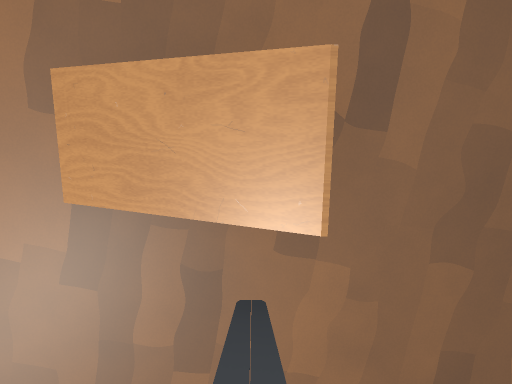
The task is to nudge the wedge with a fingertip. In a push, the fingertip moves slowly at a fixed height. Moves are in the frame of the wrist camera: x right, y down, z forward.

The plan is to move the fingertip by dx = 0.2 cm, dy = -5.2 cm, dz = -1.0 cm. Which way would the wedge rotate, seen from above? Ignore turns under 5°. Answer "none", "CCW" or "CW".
CCW

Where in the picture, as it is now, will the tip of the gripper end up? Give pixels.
[256, 162]

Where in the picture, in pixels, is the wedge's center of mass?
[216, 141]
